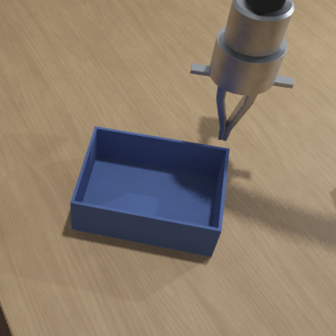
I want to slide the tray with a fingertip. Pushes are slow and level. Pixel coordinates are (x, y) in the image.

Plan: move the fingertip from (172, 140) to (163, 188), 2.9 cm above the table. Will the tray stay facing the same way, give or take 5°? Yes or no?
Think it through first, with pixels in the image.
In the image, it goes mostly down.
The center of mass is at (150, 192).
The push's line passes right of the center of mass.
Pushing down, right of the center of mass, turns it clockwise.
Answer: No
